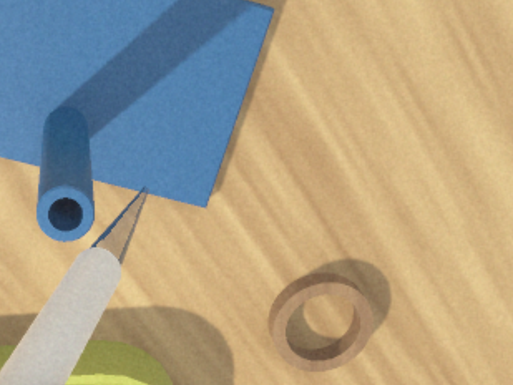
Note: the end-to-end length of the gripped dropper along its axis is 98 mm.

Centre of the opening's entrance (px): (65, 214)
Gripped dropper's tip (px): (145, 189)
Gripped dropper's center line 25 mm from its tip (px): (119, 233)
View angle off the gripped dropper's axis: 19.8°
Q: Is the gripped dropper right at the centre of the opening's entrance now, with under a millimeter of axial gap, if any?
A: Yes
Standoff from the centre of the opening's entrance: 0 mm
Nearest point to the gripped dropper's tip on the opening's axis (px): (65, 215)
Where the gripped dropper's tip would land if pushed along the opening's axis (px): (145, 189)
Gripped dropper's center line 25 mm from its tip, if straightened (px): (156, 236)
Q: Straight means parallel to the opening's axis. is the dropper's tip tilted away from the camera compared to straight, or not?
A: yes
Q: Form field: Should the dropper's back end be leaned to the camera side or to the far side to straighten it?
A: The back end should be leaned 2.5° to the far side.
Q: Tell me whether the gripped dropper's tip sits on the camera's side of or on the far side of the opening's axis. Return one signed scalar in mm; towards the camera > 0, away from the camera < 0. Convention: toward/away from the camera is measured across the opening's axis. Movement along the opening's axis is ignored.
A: 3
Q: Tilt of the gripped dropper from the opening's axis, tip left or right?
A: Right
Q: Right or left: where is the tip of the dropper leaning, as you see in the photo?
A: right
